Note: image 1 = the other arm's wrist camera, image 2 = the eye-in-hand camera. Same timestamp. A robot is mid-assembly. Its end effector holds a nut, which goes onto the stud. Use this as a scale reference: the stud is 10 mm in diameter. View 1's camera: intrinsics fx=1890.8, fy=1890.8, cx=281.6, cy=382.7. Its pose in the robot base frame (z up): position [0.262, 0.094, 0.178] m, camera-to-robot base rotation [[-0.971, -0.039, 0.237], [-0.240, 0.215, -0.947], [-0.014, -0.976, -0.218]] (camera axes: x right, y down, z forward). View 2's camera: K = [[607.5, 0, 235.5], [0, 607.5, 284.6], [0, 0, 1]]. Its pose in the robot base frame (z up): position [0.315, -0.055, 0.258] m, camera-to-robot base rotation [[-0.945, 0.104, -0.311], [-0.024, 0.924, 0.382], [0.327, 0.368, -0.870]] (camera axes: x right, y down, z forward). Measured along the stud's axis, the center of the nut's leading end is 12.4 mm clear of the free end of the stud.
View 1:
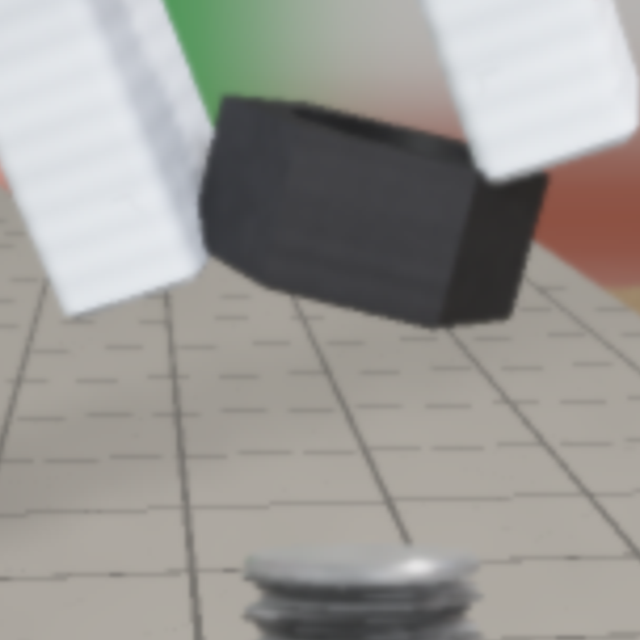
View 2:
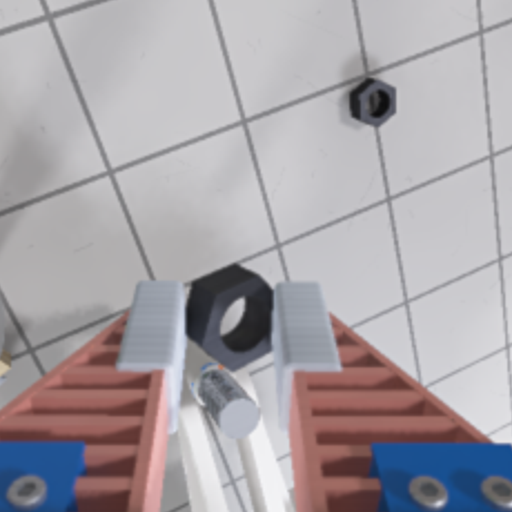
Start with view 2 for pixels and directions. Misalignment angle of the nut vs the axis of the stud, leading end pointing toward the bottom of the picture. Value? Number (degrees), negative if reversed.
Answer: -9
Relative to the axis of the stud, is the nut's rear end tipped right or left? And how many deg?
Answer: right, 17°
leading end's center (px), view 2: (220, 309)
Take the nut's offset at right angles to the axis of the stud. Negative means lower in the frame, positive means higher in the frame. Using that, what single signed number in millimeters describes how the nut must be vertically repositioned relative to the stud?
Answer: -27.5 mm
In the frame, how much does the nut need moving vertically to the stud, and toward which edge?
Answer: 27.5 mm, toward the bottom edge
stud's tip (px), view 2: (240, 418)
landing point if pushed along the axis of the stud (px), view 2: (205, 296)
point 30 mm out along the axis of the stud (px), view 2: (290, 484)
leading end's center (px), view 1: (348, 283)
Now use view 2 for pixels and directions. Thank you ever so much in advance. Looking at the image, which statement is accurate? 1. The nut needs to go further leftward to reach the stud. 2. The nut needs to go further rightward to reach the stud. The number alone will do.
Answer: 2
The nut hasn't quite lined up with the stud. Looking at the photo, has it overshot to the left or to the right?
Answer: It has overshot to the left.
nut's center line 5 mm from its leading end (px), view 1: (371, 196)
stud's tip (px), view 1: (361, 553)
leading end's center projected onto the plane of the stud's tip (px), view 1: (350, 506)
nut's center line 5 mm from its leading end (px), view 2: (235, 318)
